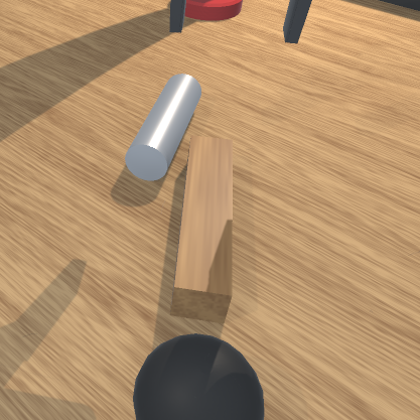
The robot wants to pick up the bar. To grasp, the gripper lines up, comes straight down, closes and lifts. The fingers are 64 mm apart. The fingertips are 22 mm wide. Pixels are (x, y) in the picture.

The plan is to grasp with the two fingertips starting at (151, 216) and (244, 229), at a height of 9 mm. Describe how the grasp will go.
It's held firmly, and lifts cleanly.
